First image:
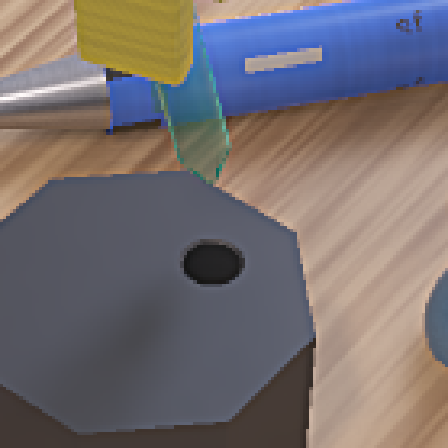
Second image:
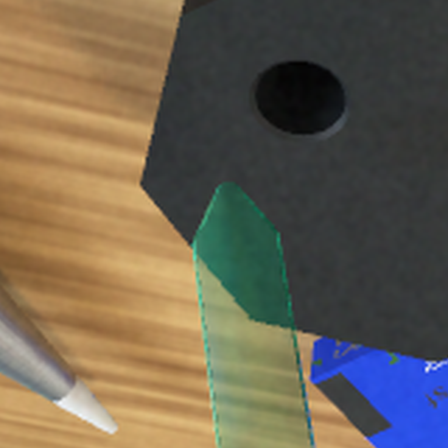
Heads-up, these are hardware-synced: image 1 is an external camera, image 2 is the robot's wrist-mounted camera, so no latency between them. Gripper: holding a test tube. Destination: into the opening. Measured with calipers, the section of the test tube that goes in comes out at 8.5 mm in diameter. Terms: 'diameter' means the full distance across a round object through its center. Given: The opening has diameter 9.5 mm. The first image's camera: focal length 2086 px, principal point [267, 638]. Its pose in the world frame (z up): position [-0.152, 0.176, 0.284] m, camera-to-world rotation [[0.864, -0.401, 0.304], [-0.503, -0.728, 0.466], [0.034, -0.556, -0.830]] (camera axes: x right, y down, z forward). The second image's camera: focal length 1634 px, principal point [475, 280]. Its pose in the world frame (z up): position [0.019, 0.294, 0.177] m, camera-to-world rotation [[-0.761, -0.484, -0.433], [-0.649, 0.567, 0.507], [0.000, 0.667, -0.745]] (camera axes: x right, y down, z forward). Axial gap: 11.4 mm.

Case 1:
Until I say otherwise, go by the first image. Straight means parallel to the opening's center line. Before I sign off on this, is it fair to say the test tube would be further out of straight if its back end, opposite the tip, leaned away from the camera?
No
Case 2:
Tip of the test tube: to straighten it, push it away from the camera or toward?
Toward
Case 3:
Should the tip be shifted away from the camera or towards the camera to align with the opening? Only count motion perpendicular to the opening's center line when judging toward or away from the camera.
towards
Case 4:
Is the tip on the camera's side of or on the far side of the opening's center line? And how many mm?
7.0 mm to the far side
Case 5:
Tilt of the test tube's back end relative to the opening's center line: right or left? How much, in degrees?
10° left
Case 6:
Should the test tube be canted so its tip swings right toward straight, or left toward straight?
Left
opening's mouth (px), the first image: [211, 261]
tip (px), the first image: [211, 179]
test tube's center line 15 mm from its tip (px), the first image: [195, 119]
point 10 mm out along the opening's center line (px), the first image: [212, 217]
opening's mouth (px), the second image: [300, 102]
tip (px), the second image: [228, 189]
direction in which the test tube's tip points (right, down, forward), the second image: [-0.20, -0.74, 0.64]
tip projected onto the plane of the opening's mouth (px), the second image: [240, 121]
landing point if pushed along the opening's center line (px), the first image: [210, 230]
